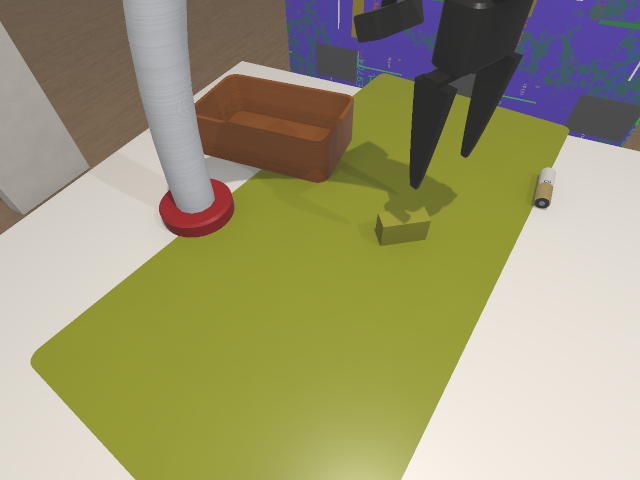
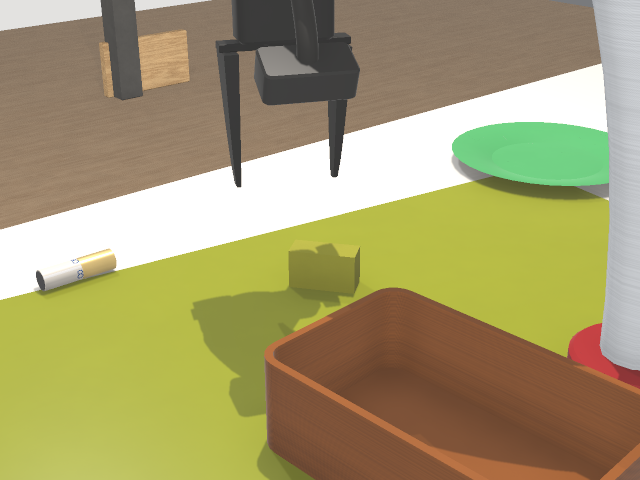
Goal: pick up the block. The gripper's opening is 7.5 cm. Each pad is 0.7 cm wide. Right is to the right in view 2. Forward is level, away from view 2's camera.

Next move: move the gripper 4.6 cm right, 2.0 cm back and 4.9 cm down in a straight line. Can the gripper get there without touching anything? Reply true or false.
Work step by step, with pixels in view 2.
Path of the gripper's tip: (286, 181) to (344, 247)
Height above the table: 9.1 cm to 4.1 cm
Nothing is in the way.
Answer: true
